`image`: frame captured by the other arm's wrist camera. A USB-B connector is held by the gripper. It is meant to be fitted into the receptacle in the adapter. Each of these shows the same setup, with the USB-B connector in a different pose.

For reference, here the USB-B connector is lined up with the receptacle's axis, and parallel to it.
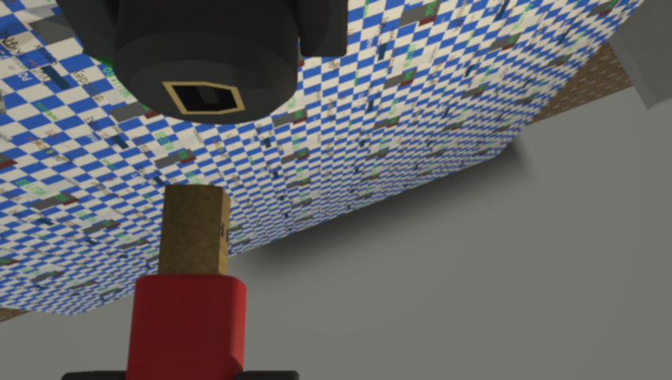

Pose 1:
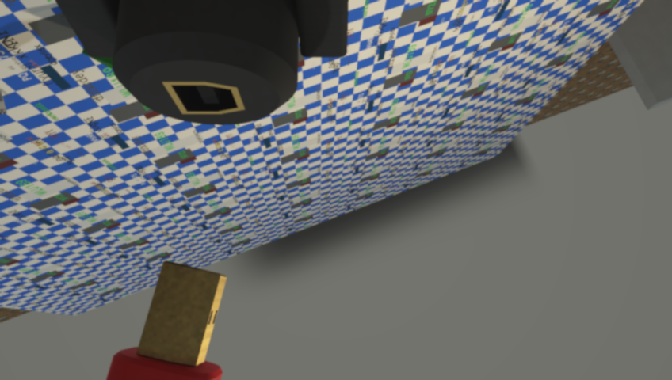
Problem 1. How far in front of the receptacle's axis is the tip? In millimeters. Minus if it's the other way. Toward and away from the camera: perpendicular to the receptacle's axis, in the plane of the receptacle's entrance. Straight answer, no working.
-1.7

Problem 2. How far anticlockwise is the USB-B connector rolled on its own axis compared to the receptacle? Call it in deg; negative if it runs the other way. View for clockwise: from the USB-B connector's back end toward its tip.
-3
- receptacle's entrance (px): [207, 98]

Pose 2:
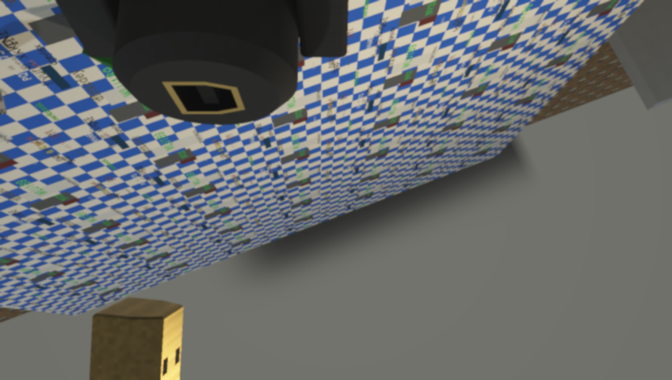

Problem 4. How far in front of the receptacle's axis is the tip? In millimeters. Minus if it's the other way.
8.5

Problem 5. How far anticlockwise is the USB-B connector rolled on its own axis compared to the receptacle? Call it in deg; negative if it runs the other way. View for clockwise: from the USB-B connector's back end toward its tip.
5
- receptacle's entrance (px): [207, 98]

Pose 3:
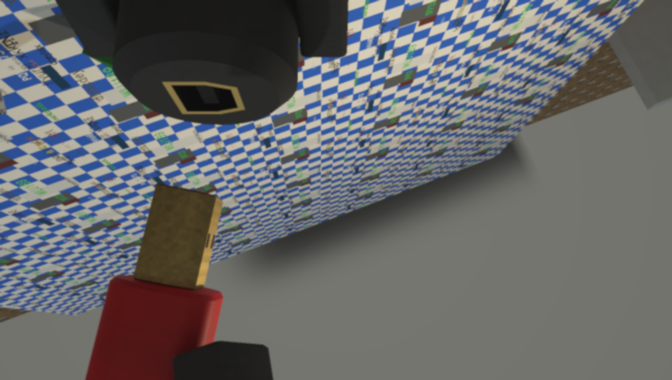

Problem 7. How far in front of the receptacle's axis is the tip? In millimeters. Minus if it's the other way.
3.5

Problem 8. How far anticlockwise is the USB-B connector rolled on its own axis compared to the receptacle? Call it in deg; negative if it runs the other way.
-3
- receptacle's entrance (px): [207, 98]

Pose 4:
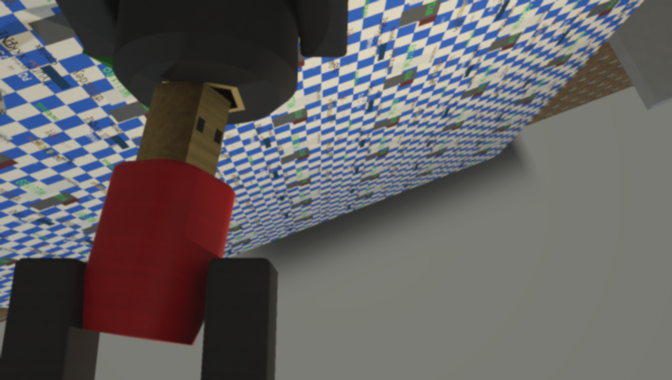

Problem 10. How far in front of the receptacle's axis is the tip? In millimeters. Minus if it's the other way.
4.2

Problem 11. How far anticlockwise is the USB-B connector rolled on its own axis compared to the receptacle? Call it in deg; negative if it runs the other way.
27
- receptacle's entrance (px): [207, 98]

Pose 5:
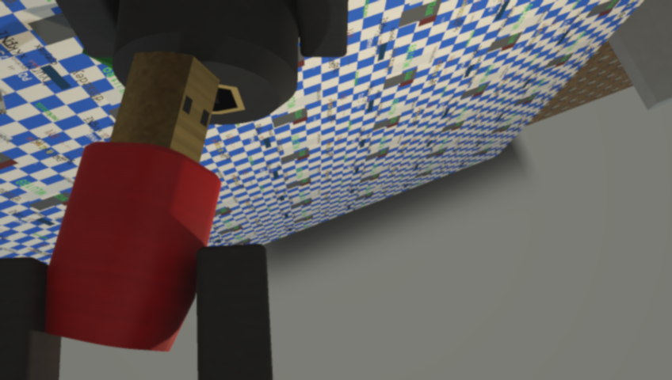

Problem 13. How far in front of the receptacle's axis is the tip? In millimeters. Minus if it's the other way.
12.9

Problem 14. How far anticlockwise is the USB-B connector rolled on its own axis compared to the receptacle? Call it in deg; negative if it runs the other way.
20
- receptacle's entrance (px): [207, 98]

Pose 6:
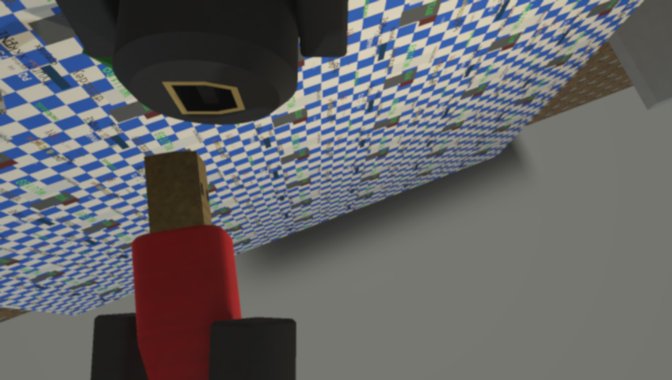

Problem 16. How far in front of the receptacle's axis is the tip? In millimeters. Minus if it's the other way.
-7.6

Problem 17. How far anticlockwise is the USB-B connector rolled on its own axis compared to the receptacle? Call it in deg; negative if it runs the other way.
0
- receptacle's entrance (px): [207, 98]

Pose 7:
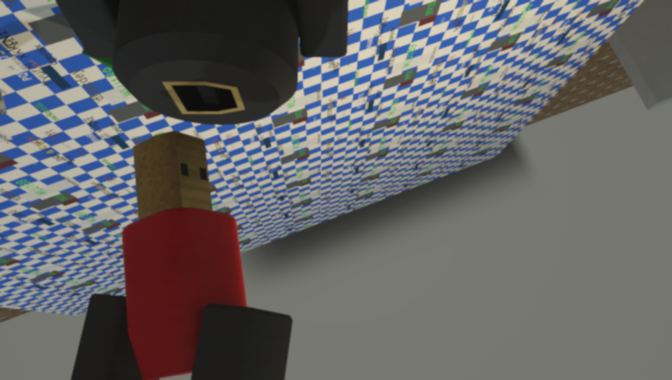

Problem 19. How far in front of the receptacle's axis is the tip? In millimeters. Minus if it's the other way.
-4.1

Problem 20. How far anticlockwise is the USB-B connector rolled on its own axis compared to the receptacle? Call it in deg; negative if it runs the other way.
33
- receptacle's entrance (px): [207, 98]
